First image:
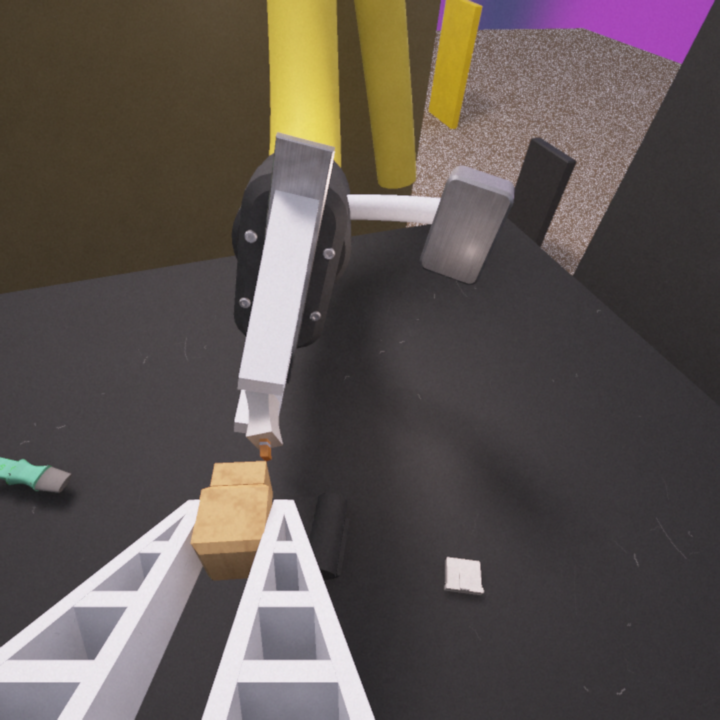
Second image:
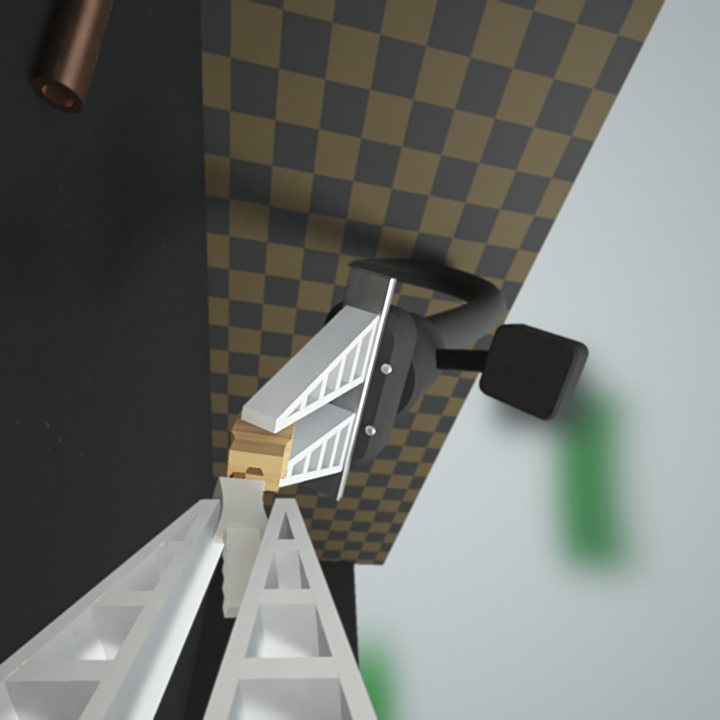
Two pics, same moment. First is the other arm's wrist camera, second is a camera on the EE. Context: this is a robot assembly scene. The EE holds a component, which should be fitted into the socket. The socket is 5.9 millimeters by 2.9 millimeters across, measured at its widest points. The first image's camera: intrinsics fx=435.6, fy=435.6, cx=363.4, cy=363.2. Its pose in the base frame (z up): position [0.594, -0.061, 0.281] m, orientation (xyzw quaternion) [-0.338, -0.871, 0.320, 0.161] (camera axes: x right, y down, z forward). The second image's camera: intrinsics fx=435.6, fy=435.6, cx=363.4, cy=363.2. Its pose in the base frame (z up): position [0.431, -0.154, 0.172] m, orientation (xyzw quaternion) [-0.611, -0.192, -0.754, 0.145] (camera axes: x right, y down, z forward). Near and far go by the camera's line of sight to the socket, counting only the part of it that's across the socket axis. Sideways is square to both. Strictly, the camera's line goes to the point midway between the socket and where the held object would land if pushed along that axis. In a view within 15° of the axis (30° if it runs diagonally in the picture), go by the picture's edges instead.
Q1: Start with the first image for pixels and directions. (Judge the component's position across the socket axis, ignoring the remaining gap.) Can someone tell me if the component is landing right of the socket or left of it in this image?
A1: It's landing right of it.
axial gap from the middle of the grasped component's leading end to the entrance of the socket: 8.9 mm
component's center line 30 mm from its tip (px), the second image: (243, 565)
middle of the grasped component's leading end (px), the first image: (266, 458)

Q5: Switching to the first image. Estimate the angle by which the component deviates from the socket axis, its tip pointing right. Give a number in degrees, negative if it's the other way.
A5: 9

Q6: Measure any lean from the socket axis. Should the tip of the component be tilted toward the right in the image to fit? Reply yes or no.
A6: no
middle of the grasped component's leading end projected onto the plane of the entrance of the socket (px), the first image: (263, 484)
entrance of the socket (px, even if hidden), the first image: (245, 479)
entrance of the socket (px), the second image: (254, 471)
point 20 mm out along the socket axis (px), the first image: (252, 422)
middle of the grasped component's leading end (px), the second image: (238, 474)

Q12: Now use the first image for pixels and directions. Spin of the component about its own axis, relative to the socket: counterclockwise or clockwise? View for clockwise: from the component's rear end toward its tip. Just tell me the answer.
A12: clockwise
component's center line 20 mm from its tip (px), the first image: (262, 399)
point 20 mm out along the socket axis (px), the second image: (240, 515)

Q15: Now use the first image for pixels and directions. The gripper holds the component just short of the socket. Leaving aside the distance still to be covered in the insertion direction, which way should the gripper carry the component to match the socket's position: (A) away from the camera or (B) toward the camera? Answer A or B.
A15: B

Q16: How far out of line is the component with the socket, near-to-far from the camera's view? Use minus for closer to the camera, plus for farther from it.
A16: +2.5 mm
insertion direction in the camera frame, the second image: [-0.04, -0.38, 0.92]
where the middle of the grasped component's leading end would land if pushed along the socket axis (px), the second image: (244, 457)

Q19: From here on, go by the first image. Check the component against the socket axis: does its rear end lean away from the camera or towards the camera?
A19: towards

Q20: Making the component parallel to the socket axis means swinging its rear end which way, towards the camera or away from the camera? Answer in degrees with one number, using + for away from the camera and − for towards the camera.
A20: 14
